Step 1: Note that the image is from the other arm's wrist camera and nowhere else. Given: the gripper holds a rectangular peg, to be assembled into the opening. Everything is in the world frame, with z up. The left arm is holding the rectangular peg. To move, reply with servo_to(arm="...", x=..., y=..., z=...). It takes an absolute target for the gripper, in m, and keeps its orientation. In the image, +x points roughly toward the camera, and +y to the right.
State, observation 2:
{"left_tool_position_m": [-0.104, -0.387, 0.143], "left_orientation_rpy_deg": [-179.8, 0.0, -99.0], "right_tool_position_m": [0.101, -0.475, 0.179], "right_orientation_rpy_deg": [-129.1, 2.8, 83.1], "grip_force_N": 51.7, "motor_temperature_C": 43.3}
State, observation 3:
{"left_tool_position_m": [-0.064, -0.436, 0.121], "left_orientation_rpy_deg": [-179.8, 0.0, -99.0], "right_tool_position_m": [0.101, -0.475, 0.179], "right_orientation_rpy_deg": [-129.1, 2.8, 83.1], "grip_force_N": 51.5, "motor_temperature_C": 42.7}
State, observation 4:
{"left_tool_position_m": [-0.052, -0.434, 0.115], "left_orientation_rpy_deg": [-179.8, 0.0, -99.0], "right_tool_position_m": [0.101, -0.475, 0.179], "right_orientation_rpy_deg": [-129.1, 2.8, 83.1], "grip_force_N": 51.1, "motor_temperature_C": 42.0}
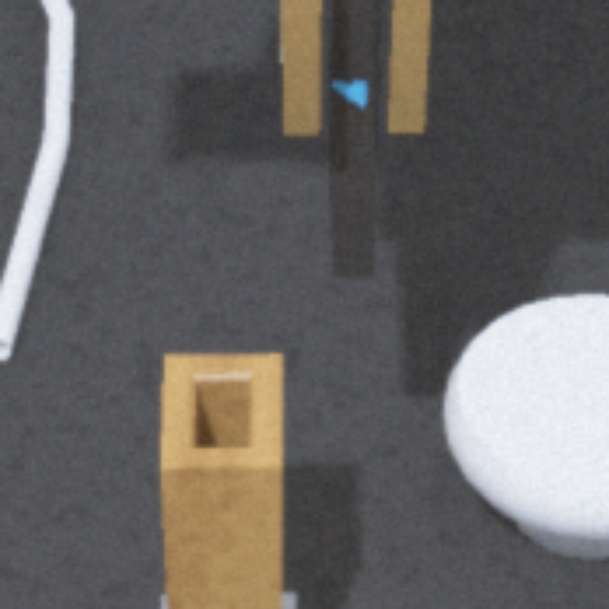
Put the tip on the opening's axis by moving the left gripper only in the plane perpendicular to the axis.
servo_to(arm="left", x=-0.030, y=-0.452, z=0.115)

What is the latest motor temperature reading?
42.0 C

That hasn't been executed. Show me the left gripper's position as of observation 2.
[-0.104, -0.387, 0.143]
